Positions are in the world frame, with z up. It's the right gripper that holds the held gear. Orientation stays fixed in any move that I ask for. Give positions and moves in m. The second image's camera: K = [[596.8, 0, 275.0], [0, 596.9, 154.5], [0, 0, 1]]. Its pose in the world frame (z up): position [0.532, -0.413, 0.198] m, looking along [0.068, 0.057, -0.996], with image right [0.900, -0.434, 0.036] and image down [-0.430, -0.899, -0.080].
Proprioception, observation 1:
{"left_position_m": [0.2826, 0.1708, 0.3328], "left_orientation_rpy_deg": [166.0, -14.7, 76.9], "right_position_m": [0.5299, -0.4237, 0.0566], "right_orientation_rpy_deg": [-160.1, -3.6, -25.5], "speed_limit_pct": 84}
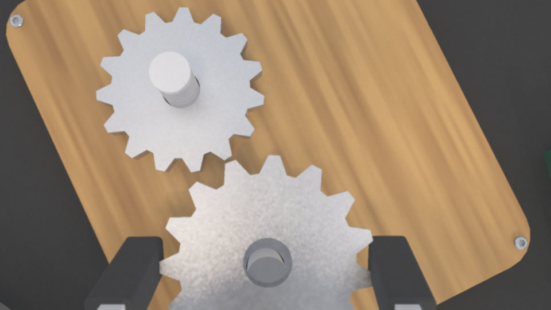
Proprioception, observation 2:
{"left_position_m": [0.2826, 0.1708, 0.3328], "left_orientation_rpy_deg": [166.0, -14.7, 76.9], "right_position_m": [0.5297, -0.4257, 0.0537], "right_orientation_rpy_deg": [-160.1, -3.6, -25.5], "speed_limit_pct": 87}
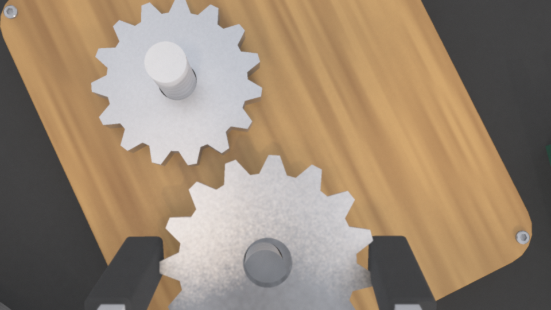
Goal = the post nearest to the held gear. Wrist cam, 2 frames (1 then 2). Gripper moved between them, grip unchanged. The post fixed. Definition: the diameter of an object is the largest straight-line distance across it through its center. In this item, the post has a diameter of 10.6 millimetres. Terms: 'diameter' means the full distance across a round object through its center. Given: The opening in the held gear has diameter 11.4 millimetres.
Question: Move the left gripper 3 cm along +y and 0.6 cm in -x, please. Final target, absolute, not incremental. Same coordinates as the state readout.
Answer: [0.2766, 0.2008, 0.3328]
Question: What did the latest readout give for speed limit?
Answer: 87%
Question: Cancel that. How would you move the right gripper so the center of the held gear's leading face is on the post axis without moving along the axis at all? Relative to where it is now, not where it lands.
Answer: [-0.0020, -0.0026, 0.0000]
